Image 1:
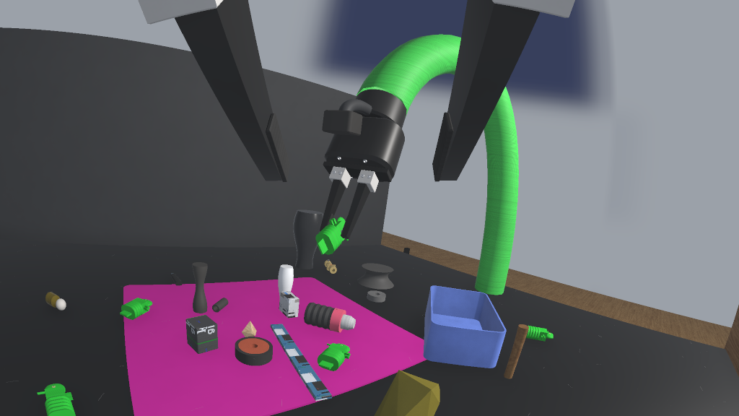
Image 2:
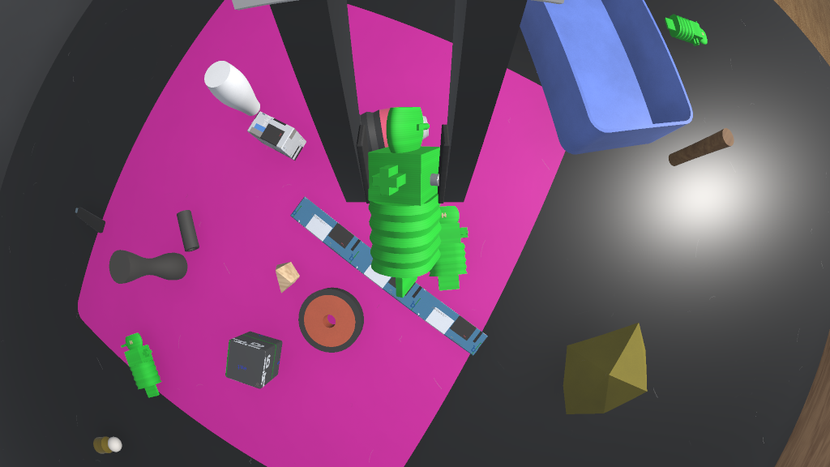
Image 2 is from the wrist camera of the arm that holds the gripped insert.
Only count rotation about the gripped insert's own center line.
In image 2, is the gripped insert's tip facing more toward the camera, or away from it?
Away
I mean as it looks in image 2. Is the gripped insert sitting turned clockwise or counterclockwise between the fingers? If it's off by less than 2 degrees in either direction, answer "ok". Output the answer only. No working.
Clockwise
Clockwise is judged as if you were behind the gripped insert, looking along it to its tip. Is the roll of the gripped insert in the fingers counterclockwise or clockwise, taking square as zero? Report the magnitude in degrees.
Clockwise, 20 degrees
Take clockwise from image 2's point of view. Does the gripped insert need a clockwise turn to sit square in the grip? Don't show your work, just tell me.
No
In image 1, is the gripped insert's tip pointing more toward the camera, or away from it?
Toward
